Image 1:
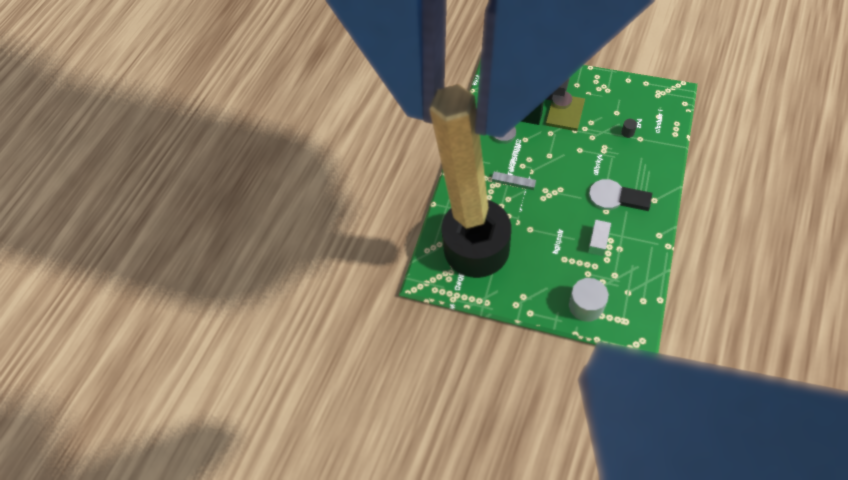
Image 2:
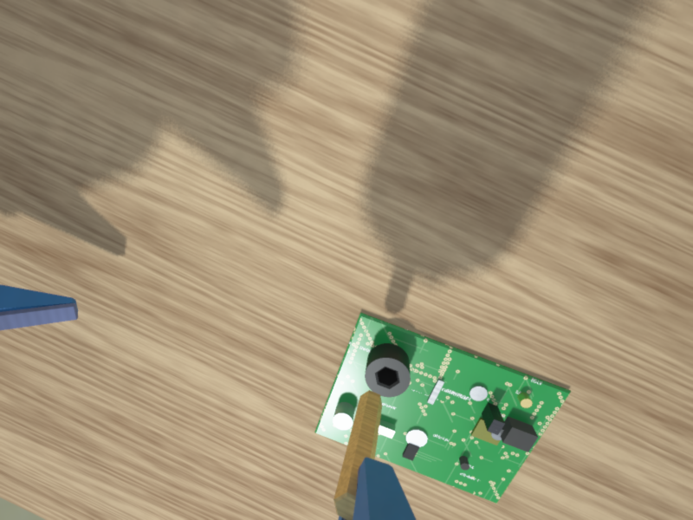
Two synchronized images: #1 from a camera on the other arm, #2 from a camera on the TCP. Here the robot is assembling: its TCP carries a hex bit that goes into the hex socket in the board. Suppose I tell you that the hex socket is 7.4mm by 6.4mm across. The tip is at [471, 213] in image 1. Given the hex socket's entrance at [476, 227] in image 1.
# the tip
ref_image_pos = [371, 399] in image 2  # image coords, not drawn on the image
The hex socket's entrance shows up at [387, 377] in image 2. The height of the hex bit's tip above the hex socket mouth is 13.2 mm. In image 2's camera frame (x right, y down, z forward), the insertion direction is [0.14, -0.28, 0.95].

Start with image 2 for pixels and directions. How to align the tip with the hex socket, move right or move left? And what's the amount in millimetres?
right, 4.4 mm

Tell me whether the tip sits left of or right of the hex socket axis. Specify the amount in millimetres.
left, 4.4 mm

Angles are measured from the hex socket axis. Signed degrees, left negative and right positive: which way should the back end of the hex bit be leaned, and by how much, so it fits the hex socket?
+3°

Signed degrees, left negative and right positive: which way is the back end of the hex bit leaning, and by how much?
-3°

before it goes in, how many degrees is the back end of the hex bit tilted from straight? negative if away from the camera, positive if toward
+4°

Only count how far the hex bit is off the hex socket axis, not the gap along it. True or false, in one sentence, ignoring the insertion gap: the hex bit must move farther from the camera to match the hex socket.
True, it must move farther from the camera.

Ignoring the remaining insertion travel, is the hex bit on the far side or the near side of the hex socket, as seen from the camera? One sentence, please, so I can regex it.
It is on the near side.
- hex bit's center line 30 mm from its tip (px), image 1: [455, 123]
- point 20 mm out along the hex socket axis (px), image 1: [475, 175]
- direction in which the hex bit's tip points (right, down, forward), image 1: [0.14, 0.44, 0.89]
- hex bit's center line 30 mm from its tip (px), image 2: [354, 484]
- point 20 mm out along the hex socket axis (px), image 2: [385, 421]
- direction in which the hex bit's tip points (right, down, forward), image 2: [0.19, -0.21, 0.96]
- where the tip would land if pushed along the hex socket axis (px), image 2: [374, 373]
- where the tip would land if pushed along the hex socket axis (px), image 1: [472, 245]

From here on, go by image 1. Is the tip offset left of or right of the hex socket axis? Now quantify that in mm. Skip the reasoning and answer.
left, 1.0 mm

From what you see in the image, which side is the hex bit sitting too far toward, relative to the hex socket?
The left
